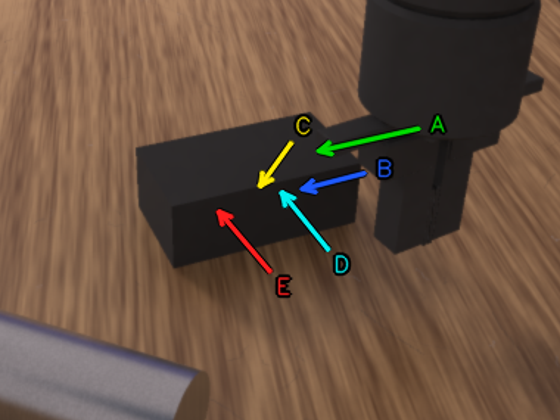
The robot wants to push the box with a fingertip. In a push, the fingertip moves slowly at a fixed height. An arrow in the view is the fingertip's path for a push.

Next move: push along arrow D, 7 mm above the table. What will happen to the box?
It slides, and turns counterclockwise by about 20° (seen from above).
